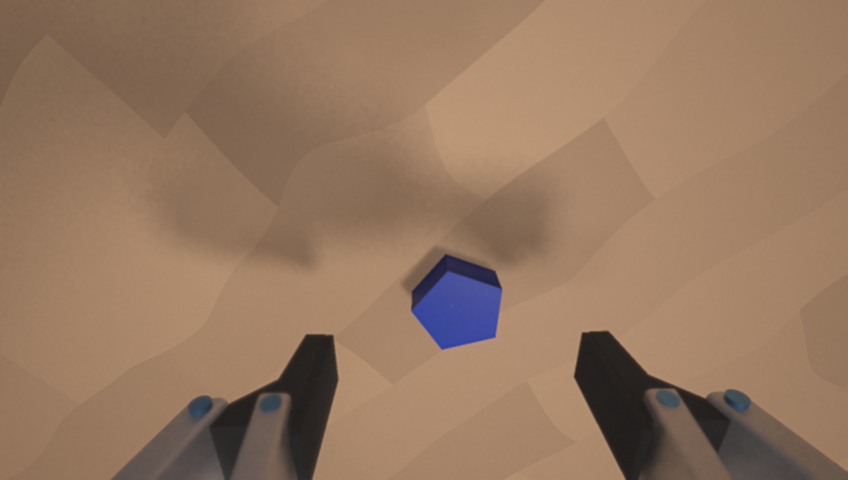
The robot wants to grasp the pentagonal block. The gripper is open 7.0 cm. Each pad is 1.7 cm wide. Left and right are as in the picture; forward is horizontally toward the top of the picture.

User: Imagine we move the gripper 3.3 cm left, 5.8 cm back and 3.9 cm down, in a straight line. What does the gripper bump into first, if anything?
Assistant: Nothing

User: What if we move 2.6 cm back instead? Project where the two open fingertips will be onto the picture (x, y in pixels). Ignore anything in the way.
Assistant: (343, 423) and (564, 421)

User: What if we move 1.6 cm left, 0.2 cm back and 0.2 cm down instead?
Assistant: (285, 357) and (520, 354)

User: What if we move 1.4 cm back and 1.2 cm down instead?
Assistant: (347, 365) and (557, 363)

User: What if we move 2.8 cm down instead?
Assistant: (351, 305) and (548, 303)
